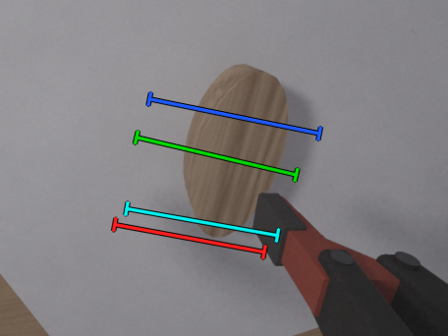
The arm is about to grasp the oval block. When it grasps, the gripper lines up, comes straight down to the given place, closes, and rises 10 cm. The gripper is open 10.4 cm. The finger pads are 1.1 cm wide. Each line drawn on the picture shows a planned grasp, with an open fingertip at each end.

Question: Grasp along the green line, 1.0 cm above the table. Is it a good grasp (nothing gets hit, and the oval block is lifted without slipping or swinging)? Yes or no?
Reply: Yes
